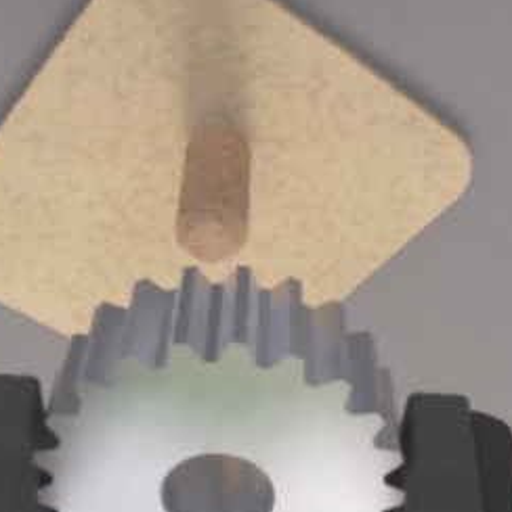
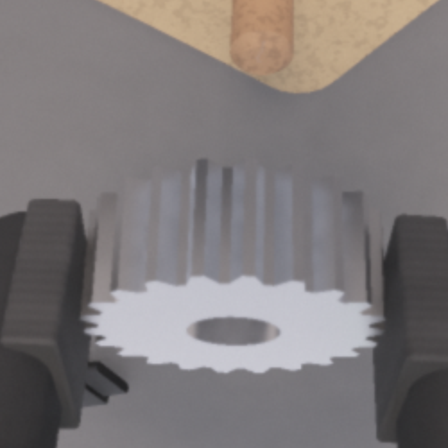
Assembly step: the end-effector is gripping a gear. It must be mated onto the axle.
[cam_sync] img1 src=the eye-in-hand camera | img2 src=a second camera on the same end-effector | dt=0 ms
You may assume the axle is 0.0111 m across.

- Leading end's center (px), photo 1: (223, 411)
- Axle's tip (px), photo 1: (211, 241)
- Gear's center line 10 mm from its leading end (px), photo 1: (220, 462)
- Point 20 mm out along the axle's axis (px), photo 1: (204, 330)
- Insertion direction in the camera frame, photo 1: [0.03, -0.79, 0.61]
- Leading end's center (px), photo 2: (235, 228)
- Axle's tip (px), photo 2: (261, 61)
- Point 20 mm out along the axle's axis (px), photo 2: (259, 152)
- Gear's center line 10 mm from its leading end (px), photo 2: (234, 291)
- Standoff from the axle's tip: 3.5 cm
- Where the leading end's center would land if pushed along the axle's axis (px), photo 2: (242, 59)
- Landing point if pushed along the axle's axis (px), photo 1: (233, 244)
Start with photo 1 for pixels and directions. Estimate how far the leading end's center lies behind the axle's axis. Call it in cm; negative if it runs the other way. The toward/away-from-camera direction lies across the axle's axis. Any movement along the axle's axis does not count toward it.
0.0
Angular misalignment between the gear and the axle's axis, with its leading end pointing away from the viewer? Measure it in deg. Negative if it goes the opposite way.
9
